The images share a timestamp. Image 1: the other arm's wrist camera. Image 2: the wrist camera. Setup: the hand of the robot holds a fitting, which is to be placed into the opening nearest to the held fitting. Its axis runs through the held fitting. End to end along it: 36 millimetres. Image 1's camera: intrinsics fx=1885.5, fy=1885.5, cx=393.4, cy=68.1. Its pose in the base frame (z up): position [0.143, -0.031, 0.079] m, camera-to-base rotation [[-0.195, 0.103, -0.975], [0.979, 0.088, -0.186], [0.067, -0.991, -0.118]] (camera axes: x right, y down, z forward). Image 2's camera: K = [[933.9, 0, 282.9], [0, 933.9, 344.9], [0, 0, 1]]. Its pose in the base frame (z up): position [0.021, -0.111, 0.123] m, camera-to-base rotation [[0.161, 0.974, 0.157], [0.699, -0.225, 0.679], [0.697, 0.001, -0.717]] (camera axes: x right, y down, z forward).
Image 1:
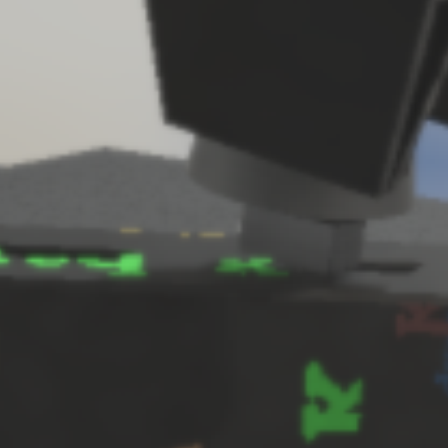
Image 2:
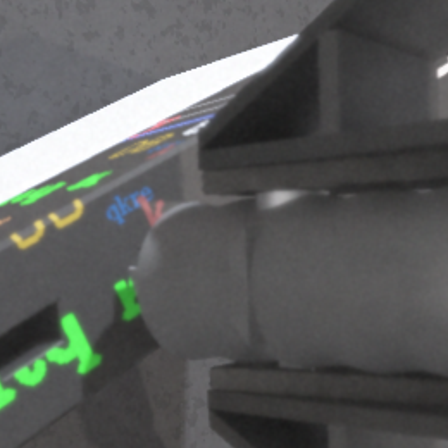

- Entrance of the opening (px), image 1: (356, 265)
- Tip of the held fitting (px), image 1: (289, 258)
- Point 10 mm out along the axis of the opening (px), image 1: (366, 114)
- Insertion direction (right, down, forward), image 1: [-0.07, 0.99, 0.12]
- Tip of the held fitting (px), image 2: (160, 281)
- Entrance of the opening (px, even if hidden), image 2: (181, 243)
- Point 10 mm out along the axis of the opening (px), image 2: (250, 235)
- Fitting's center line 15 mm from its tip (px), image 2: (284, 281)
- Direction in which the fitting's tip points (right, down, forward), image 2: [-0.77, -0.04, 0.63]
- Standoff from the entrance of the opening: 1 mm
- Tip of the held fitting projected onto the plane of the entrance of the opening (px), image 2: (155, 282)
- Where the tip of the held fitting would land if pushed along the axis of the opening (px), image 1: (288, 268)
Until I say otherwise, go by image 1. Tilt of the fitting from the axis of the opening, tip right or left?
Left
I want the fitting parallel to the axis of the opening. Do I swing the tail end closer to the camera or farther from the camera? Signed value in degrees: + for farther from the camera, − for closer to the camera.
5
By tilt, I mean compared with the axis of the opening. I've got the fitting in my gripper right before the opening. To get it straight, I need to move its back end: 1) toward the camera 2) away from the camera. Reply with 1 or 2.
2
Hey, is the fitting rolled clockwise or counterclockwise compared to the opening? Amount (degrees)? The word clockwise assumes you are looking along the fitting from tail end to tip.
25° clockwise
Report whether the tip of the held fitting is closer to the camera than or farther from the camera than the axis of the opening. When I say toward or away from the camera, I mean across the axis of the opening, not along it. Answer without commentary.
Closer
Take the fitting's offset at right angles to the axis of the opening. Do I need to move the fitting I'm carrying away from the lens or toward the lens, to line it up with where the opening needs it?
I need to move it away from the lens.
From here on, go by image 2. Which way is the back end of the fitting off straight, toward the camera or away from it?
Away from the camera, by 6°.
